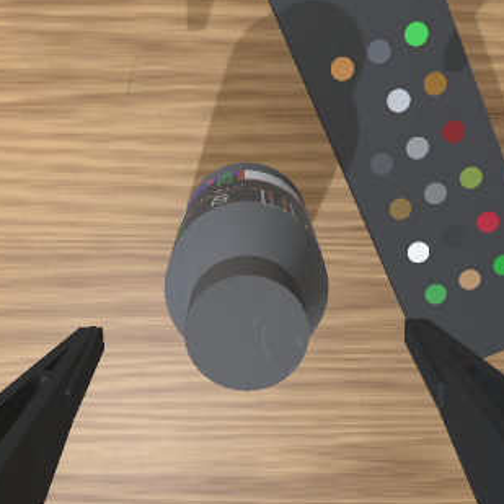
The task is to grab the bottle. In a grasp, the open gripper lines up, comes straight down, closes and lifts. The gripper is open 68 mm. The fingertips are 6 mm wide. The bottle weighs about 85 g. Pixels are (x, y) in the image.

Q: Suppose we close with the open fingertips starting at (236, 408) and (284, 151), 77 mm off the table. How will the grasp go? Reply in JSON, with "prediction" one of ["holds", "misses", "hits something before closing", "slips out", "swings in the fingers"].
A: {"prediction": "holds"}
